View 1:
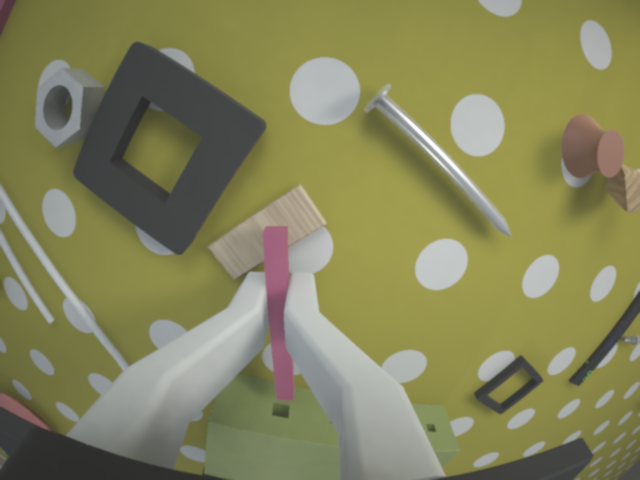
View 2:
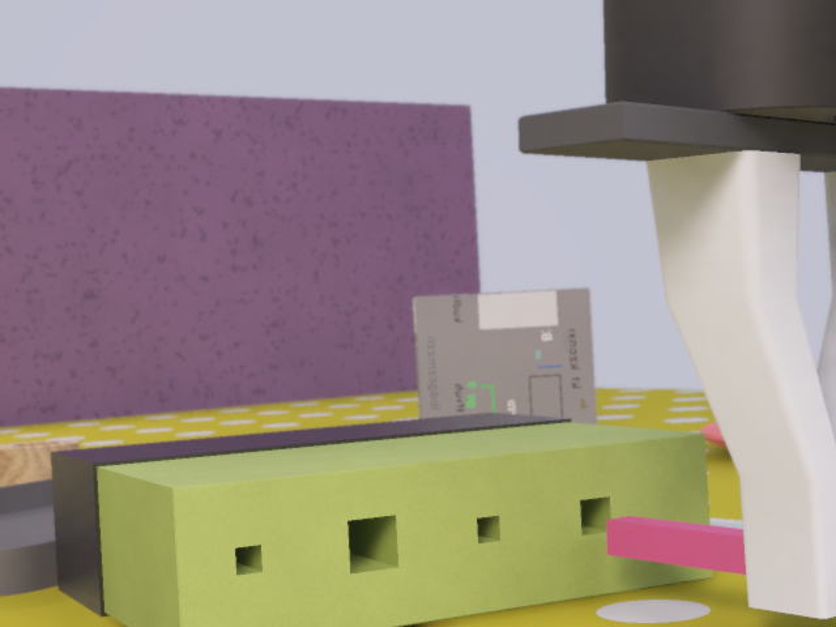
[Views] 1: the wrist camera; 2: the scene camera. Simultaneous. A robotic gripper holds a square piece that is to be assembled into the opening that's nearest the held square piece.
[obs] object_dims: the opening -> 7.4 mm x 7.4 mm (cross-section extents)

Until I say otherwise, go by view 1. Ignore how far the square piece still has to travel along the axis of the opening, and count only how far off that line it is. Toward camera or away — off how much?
3 mm away from the camera.
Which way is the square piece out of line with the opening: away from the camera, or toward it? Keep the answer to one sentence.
It is out of line away from the camera.
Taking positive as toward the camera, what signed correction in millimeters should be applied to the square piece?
+3 mm
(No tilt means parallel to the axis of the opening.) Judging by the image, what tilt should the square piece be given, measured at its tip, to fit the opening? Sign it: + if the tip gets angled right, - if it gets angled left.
-16°
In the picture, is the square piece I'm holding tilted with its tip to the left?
No
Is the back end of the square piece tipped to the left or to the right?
left
